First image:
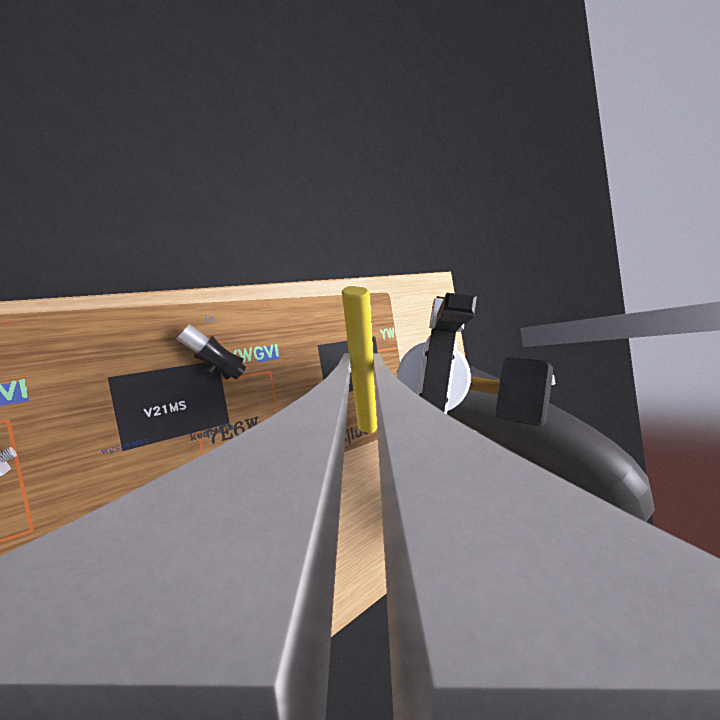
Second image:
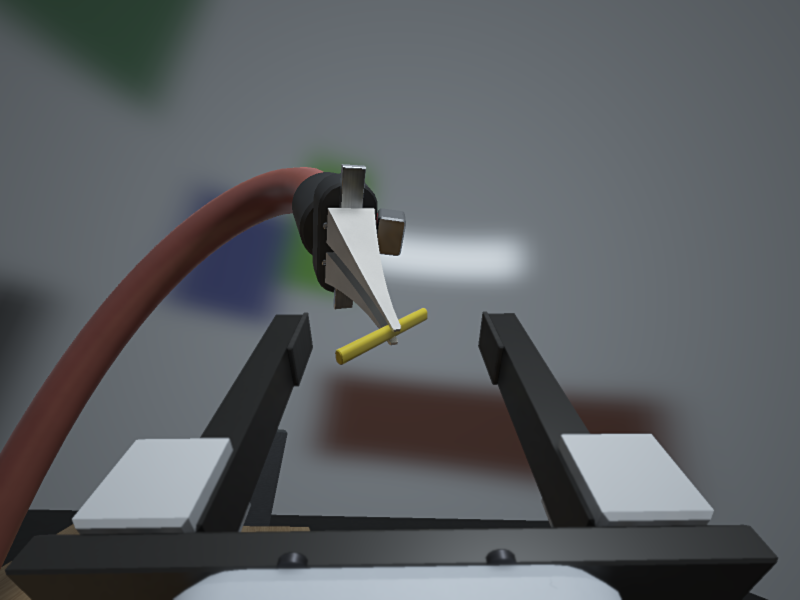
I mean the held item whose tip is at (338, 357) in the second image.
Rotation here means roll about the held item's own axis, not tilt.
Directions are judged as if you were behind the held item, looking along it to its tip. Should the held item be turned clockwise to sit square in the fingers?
no
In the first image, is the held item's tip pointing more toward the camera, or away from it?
away
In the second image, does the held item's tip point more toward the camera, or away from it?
toward
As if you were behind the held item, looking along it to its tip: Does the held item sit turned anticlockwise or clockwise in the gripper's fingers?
clockwise
